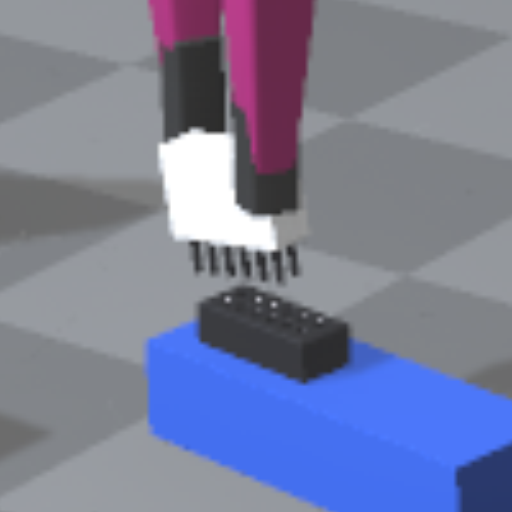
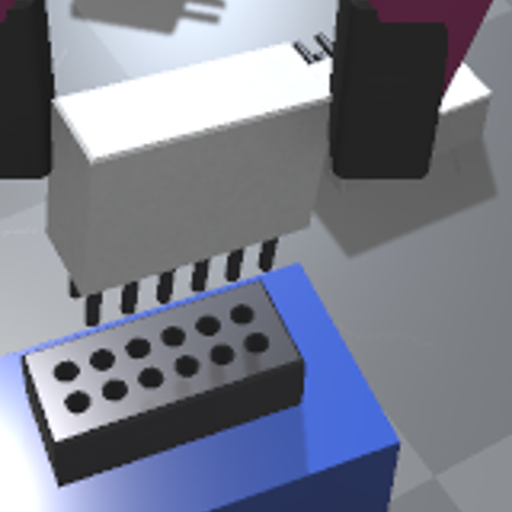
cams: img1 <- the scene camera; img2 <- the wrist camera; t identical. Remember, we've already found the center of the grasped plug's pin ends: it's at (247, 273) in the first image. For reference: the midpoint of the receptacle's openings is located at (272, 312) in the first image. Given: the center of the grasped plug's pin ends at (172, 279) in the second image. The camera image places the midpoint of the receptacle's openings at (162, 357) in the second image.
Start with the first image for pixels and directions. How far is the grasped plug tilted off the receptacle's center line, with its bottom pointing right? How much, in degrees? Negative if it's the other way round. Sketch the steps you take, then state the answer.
Bottom at (247, 273)
20 mm back along its center line: (227, 154)
If it were straight, that would be at (242, 156)
The difference has a component of 14.0 px left
At about 6.37 px/mm, that's 14.0 / 6.37 = 2.2 mm
Its back end leans asin(2.2 / 20) = 6° that way, so its bottom points right
Answer: +6
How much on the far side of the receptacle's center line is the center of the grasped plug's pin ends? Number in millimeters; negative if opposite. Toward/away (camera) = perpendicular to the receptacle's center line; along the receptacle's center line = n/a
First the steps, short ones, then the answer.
The first image: bottom at (247, 273), receptacle at (272, 312)
The second image: bottom at (172, 279), receptacle at (162, 357)
Let g be the gap along the axis, d the offset away from the first image's camera, and s the offset to the right in the first image
s ≈ -3.8 mm
In the first image it looks 6.2 mm out along the axis: 0.92 g + 0.4 d = 6.2
In the second image it looks 1.2 mm across the axis (right is positive): 0.91 d - 0.41 s = 1.2
Solving: g = 6.9 mm, d = -0.4 mm
Answer: -0.4
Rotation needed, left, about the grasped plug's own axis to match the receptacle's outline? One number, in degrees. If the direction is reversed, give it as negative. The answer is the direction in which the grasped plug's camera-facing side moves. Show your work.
Across its bottom, its midline runs from (206, 267) to (288, 279)
Matched to the receptacle, that would run from (210, 266) to (284, 281)
So it's rolled about 6° right
Answer: +6
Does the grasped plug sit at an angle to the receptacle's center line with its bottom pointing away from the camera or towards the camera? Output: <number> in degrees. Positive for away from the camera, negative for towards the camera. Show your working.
Bottom at (247, 273)
20 mm back along its center line: (227, 154)
If it were straight, that would be at (242, 156)
The difference has a component of 3.5 px away from the camera
At about 2.33 px/mm, that's 3.5 / 2.33 = 1.5 mm
Its back end leans asin(1.5 / 20) = 4° that way, so its bottom points towards the camera
Answer: -4
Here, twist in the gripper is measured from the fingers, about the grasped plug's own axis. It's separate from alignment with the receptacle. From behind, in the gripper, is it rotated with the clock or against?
against
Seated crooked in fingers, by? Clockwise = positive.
-27°
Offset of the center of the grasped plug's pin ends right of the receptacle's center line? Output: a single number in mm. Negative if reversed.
-3.8
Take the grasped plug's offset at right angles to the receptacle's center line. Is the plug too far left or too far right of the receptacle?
left
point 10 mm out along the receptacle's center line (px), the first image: (270, 254)
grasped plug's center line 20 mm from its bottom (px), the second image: (195, 113)
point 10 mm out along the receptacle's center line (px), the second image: (159, 291)
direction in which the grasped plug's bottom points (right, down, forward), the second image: [-0.10, 0.76, 0.64]
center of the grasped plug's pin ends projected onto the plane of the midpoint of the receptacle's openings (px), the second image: (173, 324)
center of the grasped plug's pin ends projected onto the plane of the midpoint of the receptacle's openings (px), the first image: (248, 313)
